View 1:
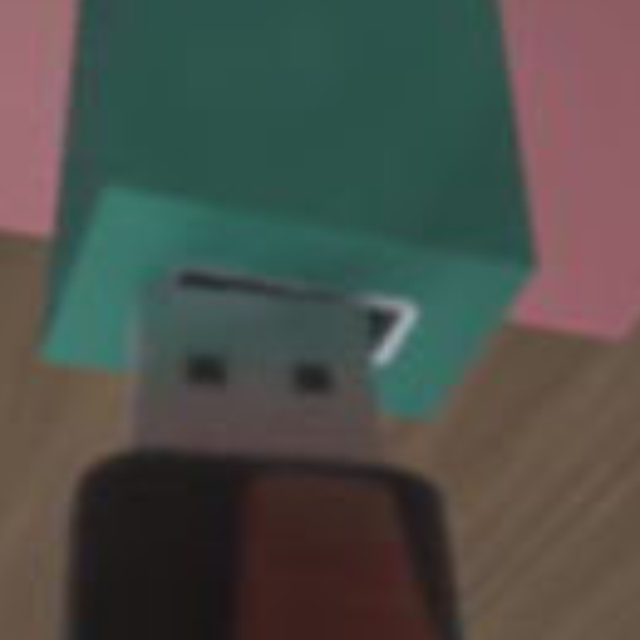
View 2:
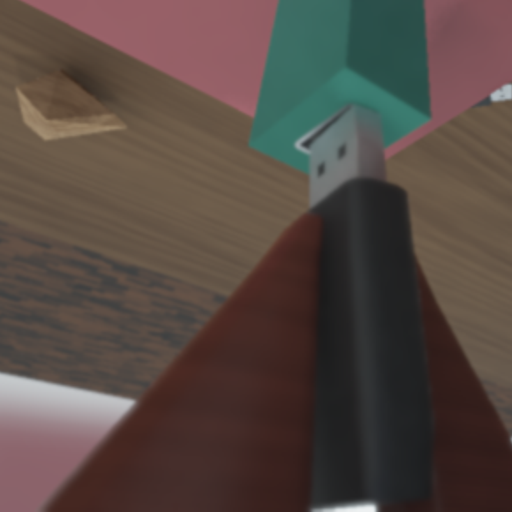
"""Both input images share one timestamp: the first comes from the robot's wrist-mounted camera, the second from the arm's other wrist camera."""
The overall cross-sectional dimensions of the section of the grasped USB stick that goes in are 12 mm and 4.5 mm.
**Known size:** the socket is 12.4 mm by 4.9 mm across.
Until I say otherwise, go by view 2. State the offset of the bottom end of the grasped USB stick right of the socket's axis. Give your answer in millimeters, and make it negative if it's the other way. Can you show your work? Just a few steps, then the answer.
Tip at (344, 129), socket at (336, 133)
Gap along the axis ≈ 0.5 mm
Pushed straight in, it lands at (344, 126)
Its miss has a component of 7.2 px right
Scale that way ≈ 7.03 px/mm
Offset = 7.2 / 7.03 = 1.0 mm
Final answer: 1.0

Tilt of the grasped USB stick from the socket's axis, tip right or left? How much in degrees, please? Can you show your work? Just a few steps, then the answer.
Tip at (344, 129)
30 mm back along its center line: (354, 359)
If it were straight, that would be at (328, 354)
The difference has a component of 27.3 px right
At about 9.32 px/mm, that's 27.3 / 9.32 = 2.9 mm
Its rear end leans asin(2.9 / 30) = 6° that way, so its tip points left
Final answer: 6° left

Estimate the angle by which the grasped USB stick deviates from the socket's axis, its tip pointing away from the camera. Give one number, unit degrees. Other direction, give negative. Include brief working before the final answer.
If it were straight, the grasped USB stick would be seen about 53° from end-on
It's seen about 57° from end-on
Its rear end leans 57 - 53 = 4° away from the camera, so its tip points towards the camera
Final answer: -4

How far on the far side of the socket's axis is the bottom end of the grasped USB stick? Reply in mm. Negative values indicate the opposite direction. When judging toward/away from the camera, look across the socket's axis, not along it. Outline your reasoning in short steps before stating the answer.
View 2: tip at (344, 129), socket at (336, 133)
View 1: tip at (248, 317), socket at (283, 315)
Let g be the gap along the axis, d the offset away from view 2's camera, and s the offset to the right in view 2
s ≈ 1.0 mm
In view 2 it looks -0.6 mm out along the axis: 0.8 g + 0.6 d = -0.6
In view 1 it looks -1.8 mm across the axis (right is positive): 0.95 d - 0.3 s = -1.8
Solving: g = 0.4 mm, d = -1.6 mm
Final answer: -1.6

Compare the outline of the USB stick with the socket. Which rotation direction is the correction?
Clockwise

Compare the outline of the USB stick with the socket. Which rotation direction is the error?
Counterclockwise

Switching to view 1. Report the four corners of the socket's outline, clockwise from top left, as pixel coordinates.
(182, 268), (408, 309), (375, 358), (157, 321)

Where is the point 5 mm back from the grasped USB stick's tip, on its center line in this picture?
(251, 392)

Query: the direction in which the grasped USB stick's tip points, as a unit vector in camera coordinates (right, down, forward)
[-0.08, -0.67, 0.74]

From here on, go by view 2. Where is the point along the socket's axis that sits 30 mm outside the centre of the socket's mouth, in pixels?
(318, 354)

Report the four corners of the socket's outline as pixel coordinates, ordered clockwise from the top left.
(297, 144), (351, 105), (378, 120), (323, 158)

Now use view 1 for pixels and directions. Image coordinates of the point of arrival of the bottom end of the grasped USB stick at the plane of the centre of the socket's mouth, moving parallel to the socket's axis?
(248, 310)

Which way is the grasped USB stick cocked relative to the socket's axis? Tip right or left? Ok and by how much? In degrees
2° left

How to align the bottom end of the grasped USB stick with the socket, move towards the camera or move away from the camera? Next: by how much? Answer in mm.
0.5 mm away

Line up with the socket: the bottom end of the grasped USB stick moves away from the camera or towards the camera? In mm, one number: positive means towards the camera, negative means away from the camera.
-0.5
